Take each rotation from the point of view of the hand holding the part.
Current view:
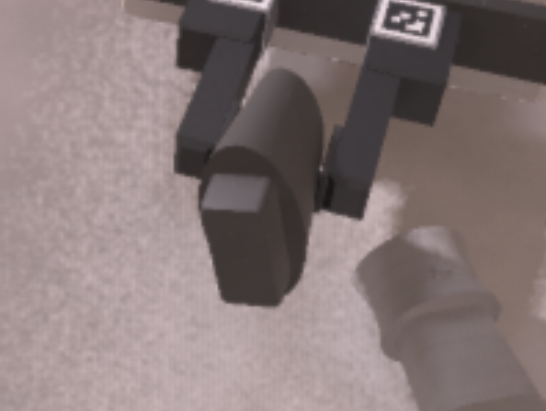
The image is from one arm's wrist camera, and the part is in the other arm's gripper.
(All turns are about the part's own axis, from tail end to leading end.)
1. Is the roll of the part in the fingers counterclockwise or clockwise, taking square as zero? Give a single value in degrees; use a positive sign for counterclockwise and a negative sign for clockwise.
-15
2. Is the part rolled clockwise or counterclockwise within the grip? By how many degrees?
Clockwise, 15 deg
